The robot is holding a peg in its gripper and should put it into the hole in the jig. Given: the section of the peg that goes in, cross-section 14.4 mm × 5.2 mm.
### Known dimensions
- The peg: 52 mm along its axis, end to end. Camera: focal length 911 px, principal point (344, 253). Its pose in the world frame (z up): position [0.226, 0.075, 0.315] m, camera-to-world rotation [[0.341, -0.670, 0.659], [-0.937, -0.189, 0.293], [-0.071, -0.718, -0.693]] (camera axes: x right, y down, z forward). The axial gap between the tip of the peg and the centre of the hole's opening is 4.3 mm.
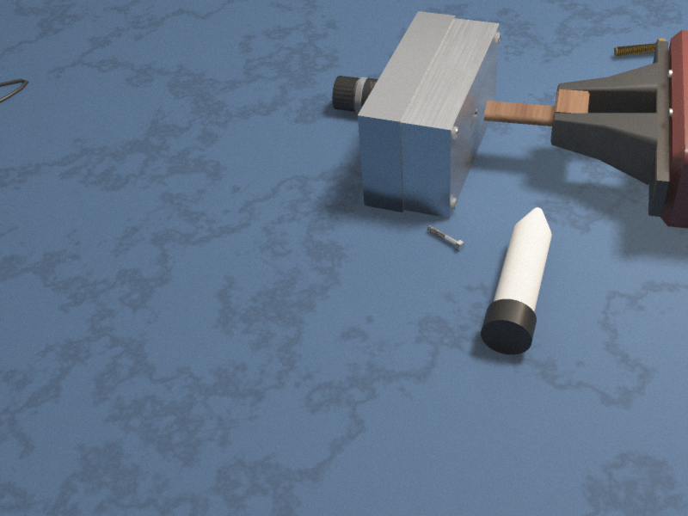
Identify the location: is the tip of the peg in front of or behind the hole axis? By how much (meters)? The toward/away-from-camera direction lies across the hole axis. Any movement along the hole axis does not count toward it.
Unclear from this view: somewhere between 0.0020 m behind and 0.0140 m behind. A closer look or another angle would help.

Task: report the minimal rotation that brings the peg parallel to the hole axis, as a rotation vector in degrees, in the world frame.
[0, 0, -6]

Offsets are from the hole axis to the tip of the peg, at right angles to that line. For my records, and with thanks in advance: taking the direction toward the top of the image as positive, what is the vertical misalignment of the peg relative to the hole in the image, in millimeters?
+4.6 mm

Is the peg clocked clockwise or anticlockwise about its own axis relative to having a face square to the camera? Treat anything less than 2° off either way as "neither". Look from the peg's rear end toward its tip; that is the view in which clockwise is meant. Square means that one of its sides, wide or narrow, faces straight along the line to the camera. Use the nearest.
anticlockwise

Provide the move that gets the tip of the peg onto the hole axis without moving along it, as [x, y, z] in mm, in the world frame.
[-8.0, 0.0, 0.1]

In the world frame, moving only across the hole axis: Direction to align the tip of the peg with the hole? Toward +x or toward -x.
-x

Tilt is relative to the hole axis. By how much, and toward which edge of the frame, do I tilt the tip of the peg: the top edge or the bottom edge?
3.6° toward the top edge

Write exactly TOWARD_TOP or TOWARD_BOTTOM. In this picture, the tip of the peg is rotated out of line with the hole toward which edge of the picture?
TOWARD_BOTTOM

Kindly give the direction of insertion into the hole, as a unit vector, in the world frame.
[0.00, 1.00, 0.00]
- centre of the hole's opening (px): (474, 117)
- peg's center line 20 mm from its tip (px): (524, 113)
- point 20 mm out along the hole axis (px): (512, 123)
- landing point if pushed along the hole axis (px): (477, 109)
